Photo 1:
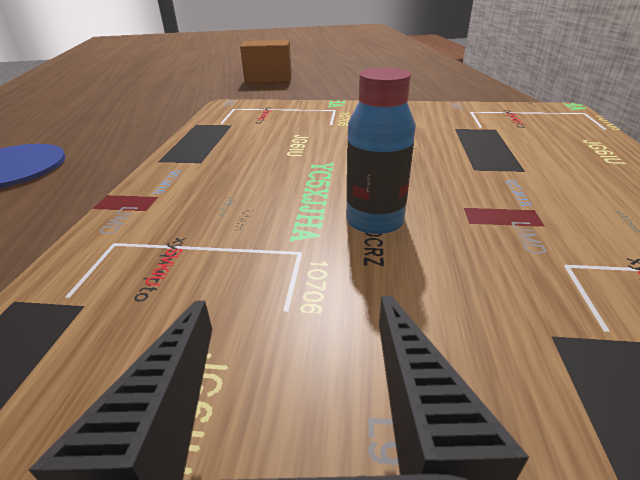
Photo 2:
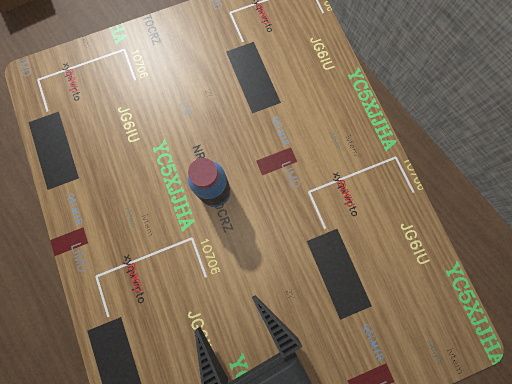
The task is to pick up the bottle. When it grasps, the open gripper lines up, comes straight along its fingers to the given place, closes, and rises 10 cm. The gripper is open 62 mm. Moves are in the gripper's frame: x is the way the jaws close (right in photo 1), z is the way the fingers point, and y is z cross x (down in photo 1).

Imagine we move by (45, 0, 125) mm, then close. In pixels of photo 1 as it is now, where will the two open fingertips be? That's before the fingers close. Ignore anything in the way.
(325, 165) and (425, 162)

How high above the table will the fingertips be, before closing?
42 mm

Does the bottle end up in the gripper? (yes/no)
yes

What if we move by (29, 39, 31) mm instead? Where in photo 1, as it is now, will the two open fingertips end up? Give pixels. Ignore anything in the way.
(296, 323) and (425, 320)

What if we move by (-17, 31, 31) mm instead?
(199, 315) and (331, 311)

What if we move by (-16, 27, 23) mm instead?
(194, 321) and (332, 317)

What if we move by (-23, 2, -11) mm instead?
(135, 343) and (315, 338)
